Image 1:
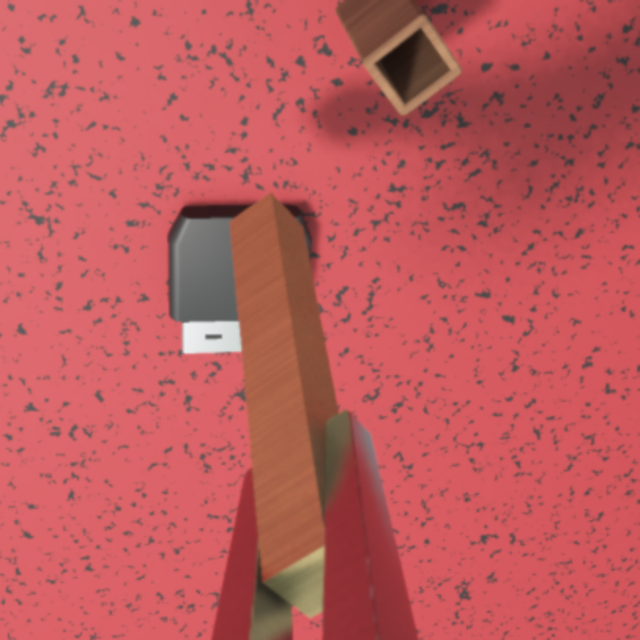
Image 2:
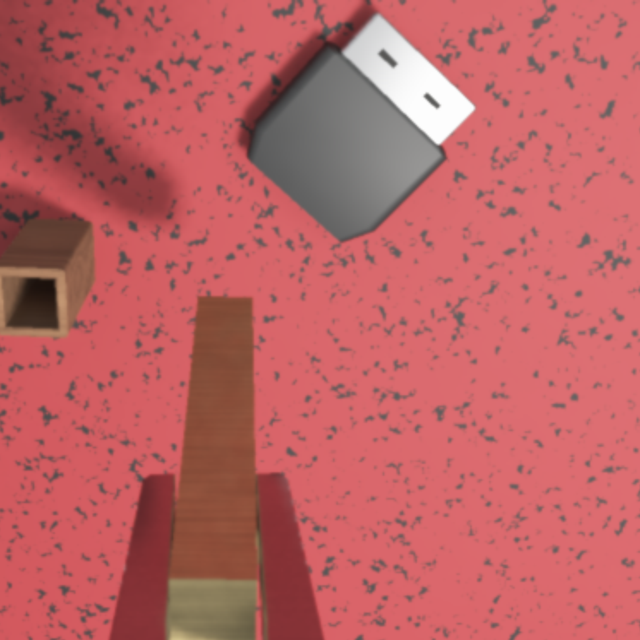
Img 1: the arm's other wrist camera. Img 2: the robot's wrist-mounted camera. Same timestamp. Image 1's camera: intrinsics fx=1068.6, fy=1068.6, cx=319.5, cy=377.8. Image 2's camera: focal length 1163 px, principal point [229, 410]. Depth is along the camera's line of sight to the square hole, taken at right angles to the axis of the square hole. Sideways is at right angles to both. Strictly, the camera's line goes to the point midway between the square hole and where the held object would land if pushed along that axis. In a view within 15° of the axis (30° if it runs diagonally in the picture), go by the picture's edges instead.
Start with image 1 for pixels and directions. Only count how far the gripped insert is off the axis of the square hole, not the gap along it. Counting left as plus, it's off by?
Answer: 35 mm
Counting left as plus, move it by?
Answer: -35 mm
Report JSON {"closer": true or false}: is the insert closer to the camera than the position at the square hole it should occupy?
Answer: {"closer": false}
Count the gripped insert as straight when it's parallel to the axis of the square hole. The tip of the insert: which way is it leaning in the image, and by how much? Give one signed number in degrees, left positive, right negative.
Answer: -3.5°
